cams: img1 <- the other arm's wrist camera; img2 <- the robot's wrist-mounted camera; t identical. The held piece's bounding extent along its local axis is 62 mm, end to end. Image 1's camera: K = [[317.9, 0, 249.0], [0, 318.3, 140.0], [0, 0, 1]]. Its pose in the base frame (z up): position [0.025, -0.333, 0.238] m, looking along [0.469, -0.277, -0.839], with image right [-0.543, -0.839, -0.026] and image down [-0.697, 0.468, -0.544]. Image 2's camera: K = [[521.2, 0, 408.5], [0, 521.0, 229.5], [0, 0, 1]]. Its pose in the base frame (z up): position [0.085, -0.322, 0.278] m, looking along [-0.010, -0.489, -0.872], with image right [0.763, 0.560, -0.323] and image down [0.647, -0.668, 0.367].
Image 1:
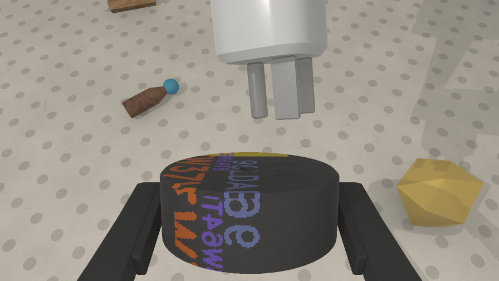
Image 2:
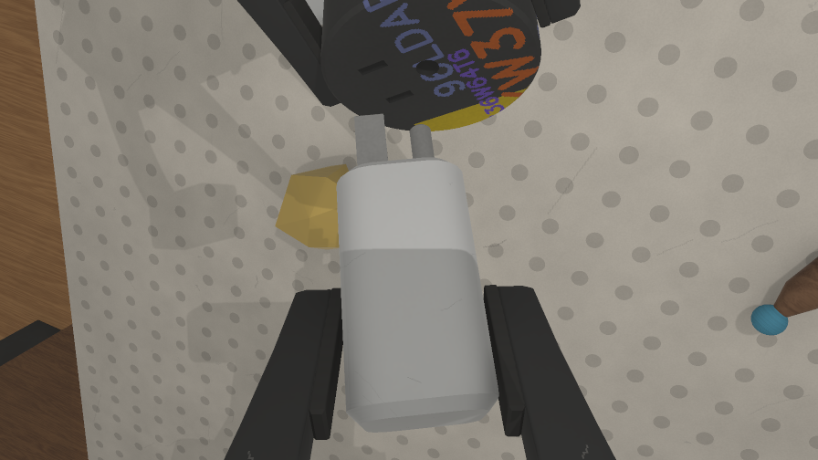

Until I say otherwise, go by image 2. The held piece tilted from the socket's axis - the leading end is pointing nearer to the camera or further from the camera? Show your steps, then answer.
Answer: Leading end at (394, 131)
50 mm back along its center line: (416, 351)
If it were straight, that would be at (396, 356)
The difference has a component of 2.7 px nearer to the camera
At about 0.82 px/mm, that's 2.7 / 0.82 = 3.3 mm
Its rear end leans asin(3.3 / 50) = 4° that way, so its leading end points further from the camera
Final answer: further
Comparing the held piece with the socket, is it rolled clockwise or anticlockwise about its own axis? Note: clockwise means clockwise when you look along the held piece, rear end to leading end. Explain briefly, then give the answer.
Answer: Across its leading end, its midline runs from (358, 134) to (429, 128)
Matched to the socket, that would run from (363, 144) to (426, 118)
So it's rolled about 28° clockwise
Final answer: clockwise
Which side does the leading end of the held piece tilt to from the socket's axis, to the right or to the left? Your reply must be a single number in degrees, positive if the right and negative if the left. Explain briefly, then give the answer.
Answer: Leading end at (394, 131)
50 mm back along its center line: (416, 351)
If it were straight, that would be at (396, 356)
The difference has a component of 20.3 px to the right
At about 5.32 px/mm, that's 20.3 / 5.32 = 3.8 mm
Its rear end leans asin(3.8 / 50) = 4° that way, so its leading end points to the left
Final answer: -4
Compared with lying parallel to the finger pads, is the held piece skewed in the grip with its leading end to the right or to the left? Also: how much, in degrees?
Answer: left, 5°
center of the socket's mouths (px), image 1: (268, 169)
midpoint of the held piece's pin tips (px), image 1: (278, 116)
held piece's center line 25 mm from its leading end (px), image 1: (271, 23)
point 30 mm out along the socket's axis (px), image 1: (270, 62)
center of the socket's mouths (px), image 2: (405, 76)
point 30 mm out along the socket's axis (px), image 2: (407, 189)
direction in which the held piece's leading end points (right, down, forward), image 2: [-0.10, -0.90, 0.43]
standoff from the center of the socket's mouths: 15.2 mm
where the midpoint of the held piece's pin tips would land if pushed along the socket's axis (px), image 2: (393, 76)
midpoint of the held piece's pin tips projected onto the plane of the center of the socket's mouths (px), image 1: (278, 170)
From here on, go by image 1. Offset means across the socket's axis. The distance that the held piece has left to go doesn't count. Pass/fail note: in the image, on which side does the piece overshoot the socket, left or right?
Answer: Right
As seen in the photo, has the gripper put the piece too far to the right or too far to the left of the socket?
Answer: It has put it too far to the right.
